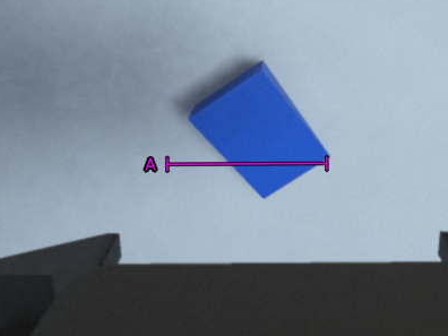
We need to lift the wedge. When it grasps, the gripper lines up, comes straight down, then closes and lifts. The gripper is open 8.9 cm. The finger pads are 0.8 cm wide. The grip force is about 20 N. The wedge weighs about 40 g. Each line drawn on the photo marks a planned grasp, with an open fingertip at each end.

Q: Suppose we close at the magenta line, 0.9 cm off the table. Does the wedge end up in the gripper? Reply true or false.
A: false
